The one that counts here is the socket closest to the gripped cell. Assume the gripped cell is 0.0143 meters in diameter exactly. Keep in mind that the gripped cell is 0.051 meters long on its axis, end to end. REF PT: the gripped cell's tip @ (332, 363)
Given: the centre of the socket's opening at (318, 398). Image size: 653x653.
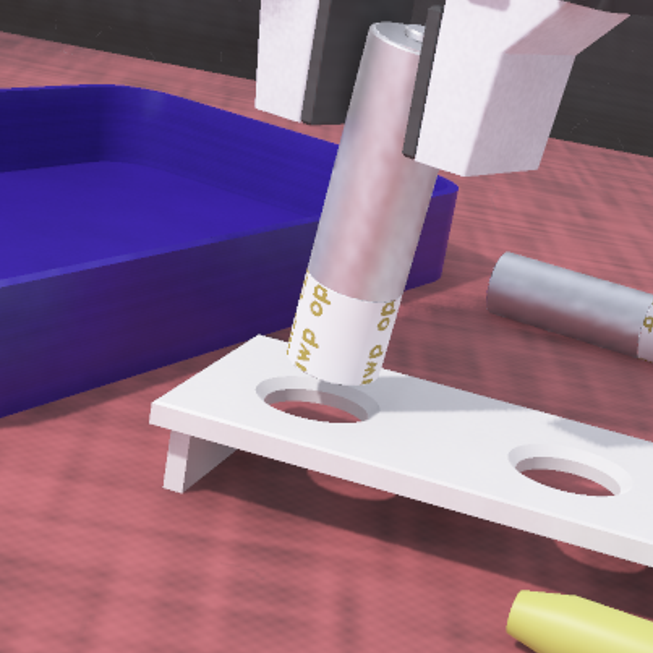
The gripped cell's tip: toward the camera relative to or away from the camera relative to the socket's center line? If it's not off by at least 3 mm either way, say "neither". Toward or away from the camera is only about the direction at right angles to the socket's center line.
neither
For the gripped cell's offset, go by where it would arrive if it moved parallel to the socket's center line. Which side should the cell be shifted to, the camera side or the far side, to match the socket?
The camera side, 2 mm.
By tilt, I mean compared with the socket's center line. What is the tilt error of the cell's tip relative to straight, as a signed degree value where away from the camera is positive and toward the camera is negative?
+7°
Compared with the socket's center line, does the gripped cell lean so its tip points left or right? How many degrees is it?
left, 5°
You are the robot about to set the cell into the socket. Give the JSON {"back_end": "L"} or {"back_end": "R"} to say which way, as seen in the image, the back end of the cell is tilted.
{"back_end": "R"}
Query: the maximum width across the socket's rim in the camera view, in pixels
105 px
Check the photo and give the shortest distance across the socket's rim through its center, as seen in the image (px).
35 px
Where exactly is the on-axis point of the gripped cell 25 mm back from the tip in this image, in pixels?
(374, 210)
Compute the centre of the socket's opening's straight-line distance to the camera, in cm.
23.4 cm
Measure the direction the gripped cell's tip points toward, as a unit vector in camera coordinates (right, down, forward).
[-0.28, 0.84, 0.46]
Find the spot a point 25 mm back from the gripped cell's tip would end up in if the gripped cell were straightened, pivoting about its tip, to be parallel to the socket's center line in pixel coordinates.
(361, 200)
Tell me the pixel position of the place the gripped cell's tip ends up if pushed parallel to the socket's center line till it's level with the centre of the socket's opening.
(326, 396)
